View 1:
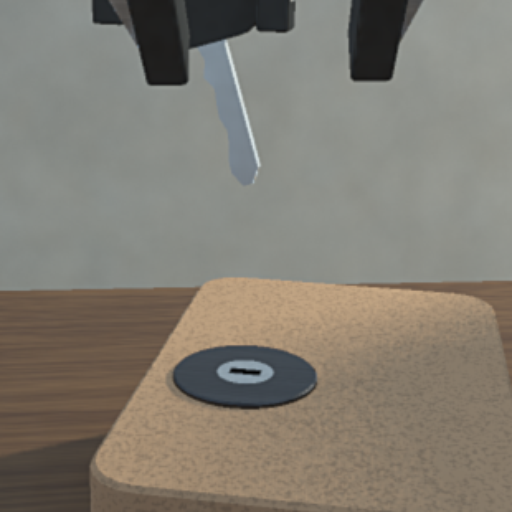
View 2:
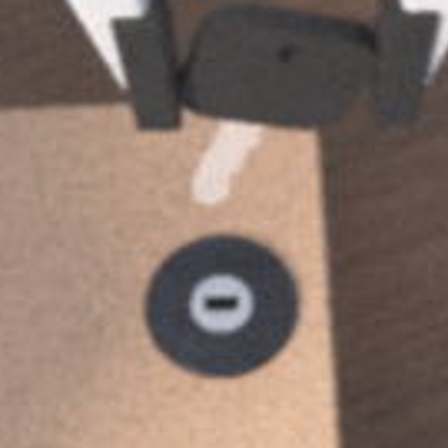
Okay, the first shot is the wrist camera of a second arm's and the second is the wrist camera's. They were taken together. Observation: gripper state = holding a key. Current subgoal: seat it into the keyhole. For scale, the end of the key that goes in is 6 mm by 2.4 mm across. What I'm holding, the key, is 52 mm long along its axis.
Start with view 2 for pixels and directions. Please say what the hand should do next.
Swing the key's tail end 17° to the left and 4° away from the viewer, pivoting on its tip. Shift the key 2.5 mm toward the viewer. Then push it straight in.
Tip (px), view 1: [248, 183]
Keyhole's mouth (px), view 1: [245, 371]
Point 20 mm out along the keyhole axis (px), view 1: [247, 283]
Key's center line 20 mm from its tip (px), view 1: [222, 86]
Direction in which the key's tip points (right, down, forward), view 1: [0.26, 0.94, 0.21]
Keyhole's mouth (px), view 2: [221, 303]
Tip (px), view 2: [206, 198]
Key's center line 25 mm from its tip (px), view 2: [246, 126]
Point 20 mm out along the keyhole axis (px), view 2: [215, 264]
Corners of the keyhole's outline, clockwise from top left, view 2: [204, 297], [238, 295], [238, 310], [204, 311]
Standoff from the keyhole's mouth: 42.0 mm
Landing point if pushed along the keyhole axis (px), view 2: [221, 292]
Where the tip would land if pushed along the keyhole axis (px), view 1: [243, 376]
